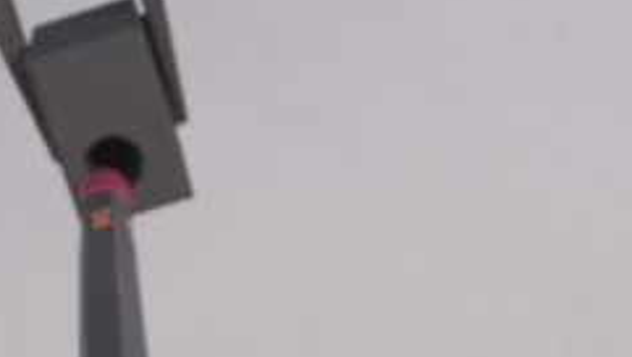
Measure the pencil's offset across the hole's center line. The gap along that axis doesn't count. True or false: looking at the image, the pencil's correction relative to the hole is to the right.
True
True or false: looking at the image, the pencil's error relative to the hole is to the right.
False
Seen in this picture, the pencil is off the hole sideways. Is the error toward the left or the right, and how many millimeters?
Toward the left, 2 mm
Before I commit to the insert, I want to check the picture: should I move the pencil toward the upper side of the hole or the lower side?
Move it toward the upper side in the picture.
